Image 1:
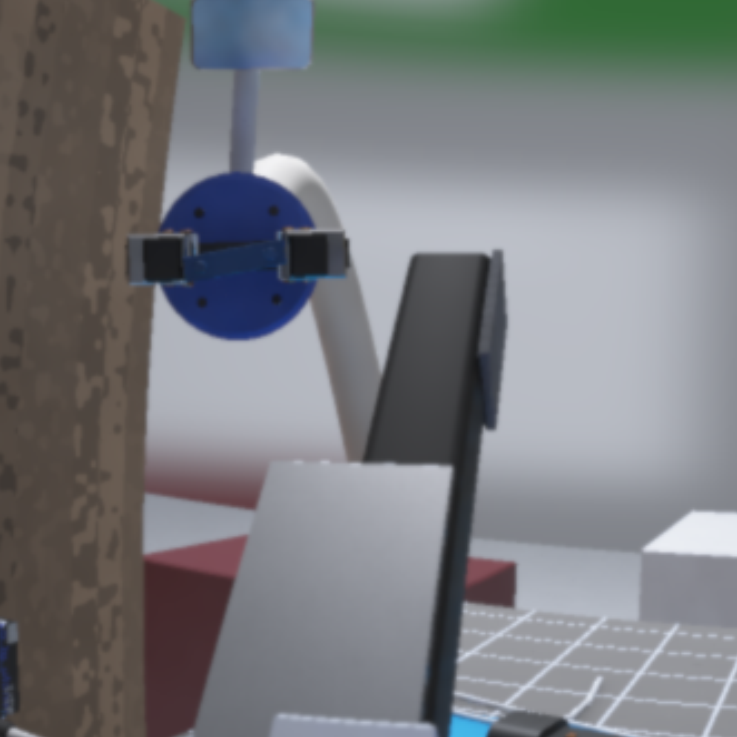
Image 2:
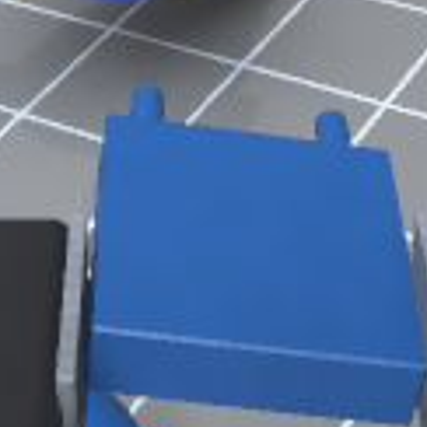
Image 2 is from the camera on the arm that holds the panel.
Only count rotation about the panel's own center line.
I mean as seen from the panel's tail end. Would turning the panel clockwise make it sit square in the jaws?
no
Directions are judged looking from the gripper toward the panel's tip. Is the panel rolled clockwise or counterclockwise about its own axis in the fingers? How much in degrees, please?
9 degrees clockwise
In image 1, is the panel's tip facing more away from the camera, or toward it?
toward
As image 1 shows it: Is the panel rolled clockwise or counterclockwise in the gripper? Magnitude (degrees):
9 degrees counterclockwise
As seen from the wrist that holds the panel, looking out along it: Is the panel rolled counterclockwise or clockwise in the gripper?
clockwise
